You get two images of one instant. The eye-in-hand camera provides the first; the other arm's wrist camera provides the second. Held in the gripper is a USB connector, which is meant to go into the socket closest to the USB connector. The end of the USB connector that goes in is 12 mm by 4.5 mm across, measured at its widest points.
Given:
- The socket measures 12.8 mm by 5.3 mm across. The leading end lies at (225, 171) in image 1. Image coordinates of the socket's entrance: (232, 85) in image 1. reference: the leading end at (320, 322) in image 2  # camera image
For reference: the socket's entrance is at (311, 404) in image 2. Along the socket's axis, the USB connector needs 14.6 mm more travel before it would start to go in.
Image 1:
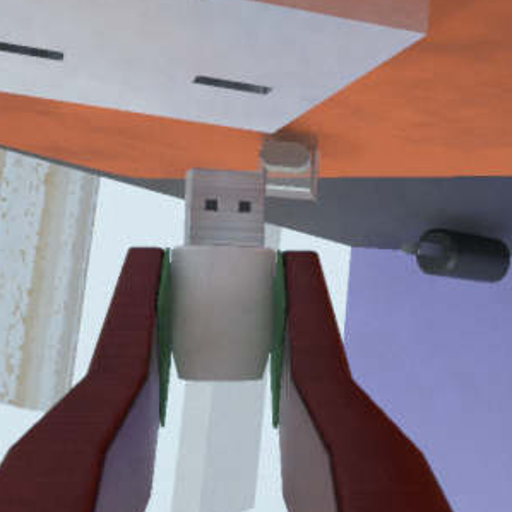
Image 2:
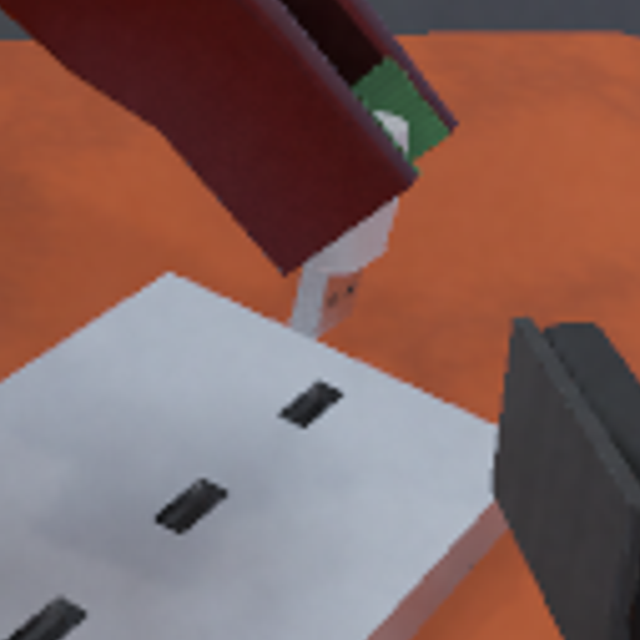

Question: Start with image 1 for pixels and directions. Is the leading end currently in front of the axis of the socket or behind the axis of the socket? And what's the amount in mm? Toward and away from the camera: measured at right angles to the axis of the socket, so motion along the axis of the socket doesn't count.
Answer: 1.6 mm in front
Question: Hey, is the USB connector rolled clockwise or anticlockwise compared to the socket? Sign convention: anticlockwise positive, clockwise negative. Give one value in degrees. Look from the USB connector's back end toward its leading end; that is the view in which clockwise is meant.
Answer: 0
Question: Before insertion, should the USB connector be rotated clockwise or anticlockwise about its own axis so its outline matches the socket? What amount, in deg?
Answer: 0 deg
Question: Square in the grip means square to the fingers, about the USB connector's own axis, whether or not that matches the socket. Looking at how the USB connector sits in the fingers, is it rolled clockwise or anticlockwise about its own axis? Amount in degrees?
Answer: 13 deg clockwise
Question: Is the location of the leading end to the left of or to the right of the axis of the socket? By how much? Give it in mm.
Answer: 0.4 mm right
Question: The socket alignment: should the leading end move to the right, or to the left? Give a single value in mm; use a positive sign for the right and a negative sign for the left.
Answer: -0.4
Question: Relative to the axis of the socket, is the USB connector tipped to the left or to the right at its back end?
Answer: right
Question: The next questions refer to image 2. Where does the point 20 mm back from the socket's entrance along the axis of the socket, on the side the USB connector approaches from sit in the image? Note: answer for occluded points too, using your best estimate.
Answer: (335, 296)
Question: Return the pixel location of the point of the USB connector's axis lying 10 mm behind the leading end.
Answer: (334, 264)
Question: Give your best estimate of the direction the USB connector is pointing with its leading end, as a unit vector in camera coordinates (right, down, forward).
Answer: [-0.13, 0.82, 0.56]
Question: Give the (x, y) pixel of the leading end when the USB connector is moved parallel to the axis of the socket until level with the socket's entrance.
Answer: (303, 399)
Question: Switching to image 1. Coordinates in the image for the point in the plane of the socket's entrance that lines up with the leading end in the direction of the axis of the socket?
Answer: (235, 83)
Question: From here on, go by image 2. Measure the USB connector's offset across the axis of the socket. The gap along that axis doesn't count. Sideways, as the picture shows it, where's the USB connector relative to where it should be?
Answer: Too far left
